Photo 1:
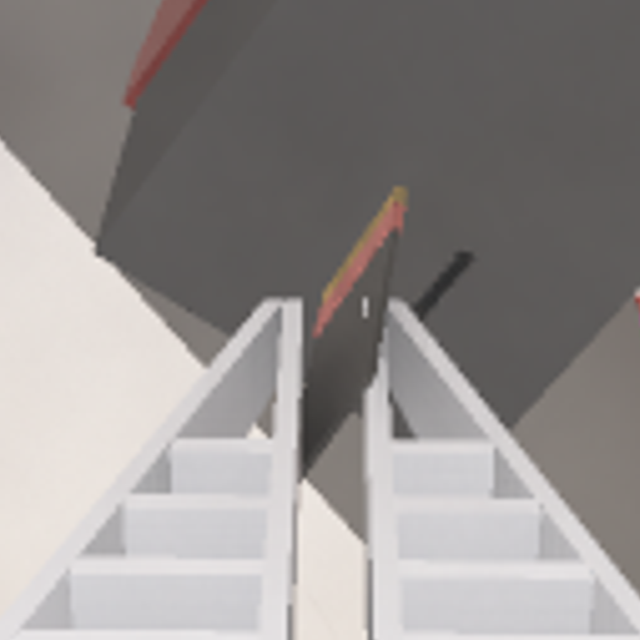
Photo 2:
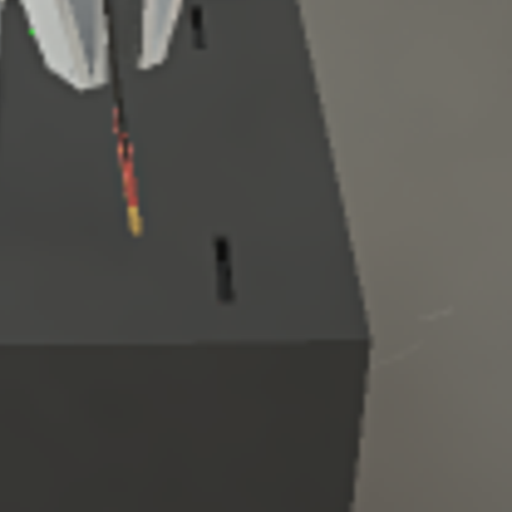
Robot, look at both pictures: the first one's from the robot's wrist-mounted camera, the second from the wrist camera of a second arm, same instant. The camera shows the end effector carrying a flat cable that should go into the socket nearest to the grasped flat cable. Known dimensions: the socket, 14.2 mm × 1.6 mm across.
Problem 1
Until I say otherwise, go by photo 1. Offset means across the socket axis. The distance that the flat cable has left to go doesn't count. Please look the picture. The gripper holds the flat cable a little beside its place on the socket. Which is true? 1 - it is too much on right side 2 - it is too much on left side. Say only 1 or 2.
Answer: 2

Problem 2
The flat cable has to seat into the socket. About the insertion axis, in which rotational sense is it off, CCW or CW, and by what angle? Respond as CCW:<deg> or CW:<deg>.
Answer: CCW:4

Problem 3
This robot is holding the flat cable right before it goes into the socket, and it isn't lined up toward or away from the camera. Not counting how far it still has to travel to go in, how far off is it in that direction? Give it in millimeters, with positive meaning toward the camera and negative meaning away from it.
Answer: +11.1 mm

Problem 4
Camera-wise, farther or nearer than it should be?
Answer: Nearer

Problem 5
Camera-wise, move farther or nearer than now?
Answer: Farther

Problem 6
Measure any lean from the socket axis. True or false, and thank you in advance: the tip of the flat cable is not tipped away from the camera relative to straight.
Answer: False

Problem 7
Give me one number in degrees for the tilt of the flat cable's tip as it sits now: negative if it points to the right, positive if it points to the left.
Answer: -5°

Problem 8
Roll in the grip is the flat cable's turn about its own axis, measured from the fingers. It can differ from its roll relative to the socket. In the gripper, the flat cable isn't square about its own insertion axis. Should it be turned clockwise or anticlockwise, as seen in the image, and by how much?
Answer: anticlockwise, 31°
